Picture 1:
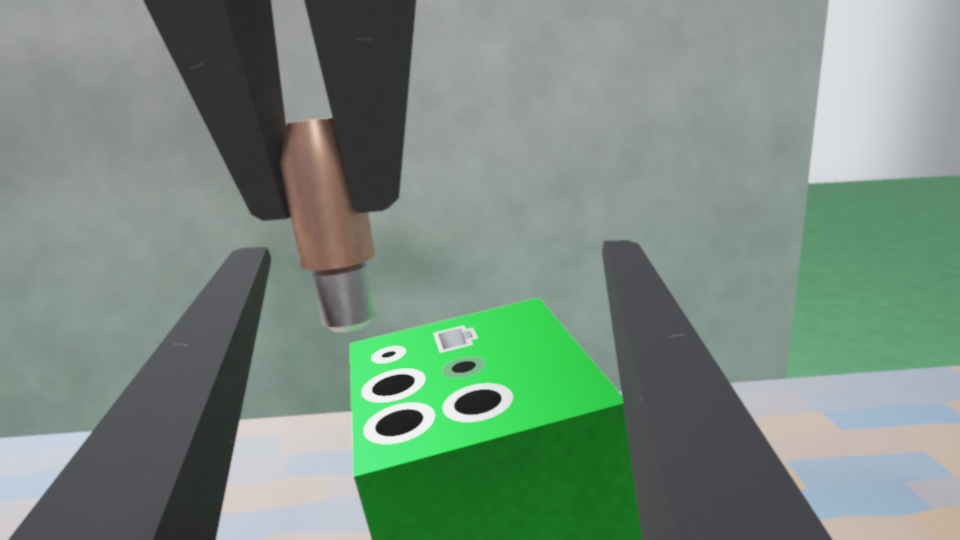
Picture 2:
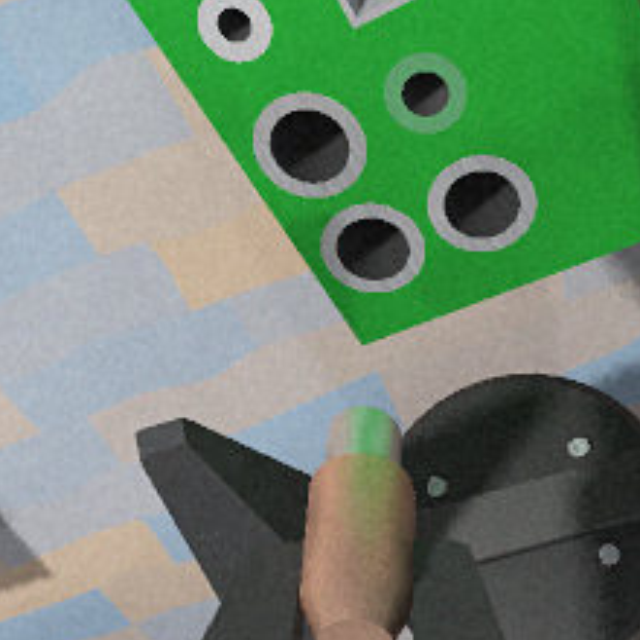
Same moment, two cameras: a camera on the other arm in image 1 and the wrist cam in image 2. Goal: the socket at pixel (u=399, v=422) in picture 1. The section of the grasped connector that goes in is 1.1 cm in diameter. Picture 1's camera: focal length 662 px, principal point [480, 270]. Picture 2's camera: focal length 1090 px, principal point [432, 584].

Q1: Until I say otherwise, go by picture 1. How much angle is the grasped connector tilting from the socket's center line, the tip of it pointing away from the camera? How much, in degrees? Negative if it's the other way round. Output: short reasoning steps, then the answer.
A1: If it were straight, the grasped connector would be seen about 69° from end-on
It's seen about 72° from end-on
Its back end leans 72 - 69 = 3° farther from the camera, so its tip points closer to the camera
Answer: -3
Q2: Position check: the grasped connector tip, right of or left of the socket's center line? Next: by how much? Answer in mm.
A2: left, 4.9 mm
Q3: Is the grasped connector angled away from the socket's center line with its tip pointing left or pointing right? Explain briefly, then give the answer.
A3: Tip at [350, 325]
30 mm back along its center line: [323, 180]
If it were straight, that would be at [312, 184]
The difference has a component of 11.4 px right
At about 5.28 px/mm, that's 11.4 / 5.28 = 2.2 mm
Its back end leans asin(2.2 / 30) = 4° that way, so its tip points left
Answer: left
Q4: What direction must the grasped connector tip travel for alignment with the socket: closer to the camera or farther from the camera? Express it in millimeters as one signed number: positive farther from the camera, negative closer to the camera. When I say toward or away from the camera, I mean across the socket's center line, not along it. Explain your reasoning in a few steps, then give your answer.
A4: Picture 1: tip at [350, 325], socket at [399, 422]
Picture 2: tip at [364, 428], socket at [373, 249]
Let g be the gap along the axis, d the offset away from picture 1's camera, and s the offset to the right in picture 1
s ≈ -4.9 mm
In picture 1 it looks 21.7 mm out along the axis: 0.87 g + 0.5 d + 0.01 s = 21.7
In picture 2 it looks 25.7 mm out along the axis: 0.59 g - 0.65 d - 0.48 s = 25.7
Solving: g = 30.0 mm, d = -8.7 mm
Answer: 8.7
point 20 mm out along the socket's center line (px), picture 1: [380, 346]
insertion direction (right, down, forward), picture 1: [0.18, 0.93, 0.32]
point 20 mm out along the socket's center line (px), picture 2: [365, 332]
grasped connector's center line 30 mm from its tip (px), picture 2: [357, 575]
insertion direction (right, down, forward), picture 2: [0.02, -0.80, 0.60]
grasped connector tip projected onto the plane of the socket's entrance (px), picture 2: [375, 300]
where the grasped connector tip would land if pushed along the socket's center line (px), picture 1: [383, 448]
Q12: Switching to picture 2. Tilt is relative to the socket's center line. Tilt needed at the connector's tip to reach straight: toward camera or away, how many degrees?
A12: Toward, 5°
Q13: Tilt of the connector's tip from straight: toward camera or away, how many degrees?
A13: Away, 5°
